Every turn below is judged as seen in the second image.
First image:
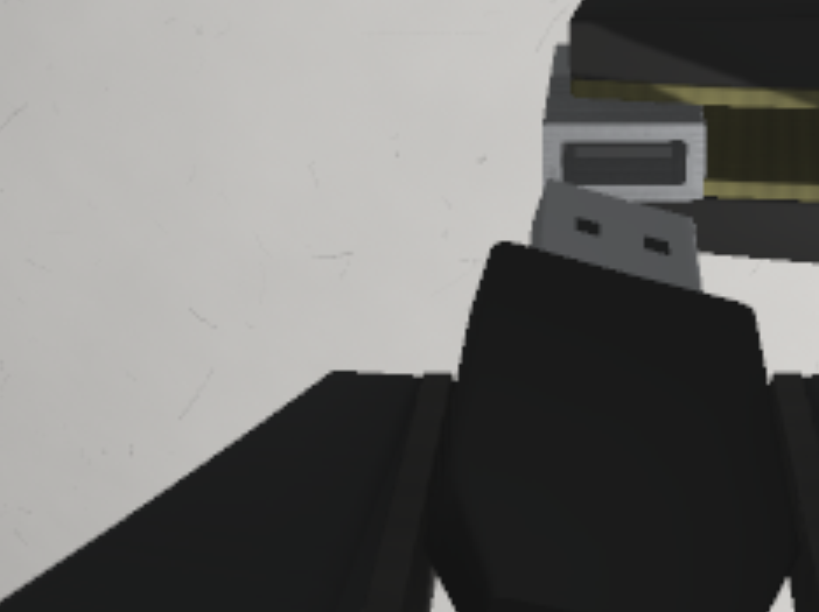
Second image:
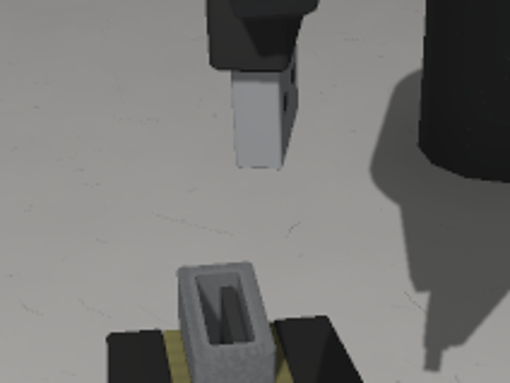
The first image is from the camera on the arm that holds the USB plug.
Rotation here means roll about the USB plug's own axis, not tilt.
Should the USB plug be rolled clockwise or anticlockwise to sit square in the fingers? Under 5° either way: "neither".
anticlockwise
